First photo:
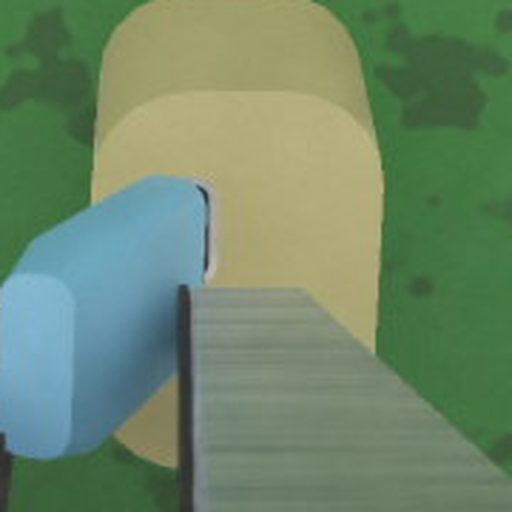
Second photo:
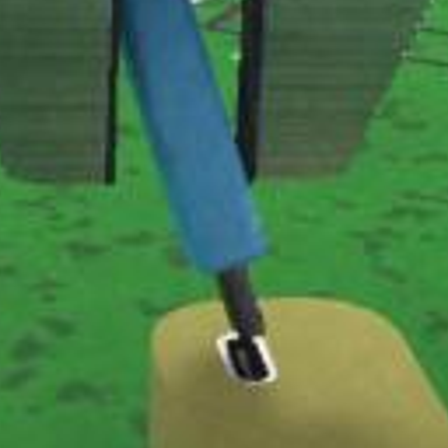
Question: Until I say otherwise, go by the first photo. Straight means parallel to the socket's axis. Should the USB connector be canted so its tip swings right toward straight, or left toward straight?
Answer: Left
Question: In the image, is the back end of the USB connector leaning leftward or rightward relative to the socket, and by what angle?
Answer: Leftward, 17°
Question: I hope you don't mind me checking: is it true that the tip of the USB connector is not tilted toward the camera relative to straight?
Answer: Yes
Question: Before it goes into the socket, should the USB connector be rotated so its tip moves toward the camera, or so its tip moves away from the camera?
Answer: It should be rotated so its tip moves toward the camera.
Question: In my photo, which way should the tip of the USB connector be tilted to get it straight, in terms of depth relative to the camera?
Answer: Toward the camera
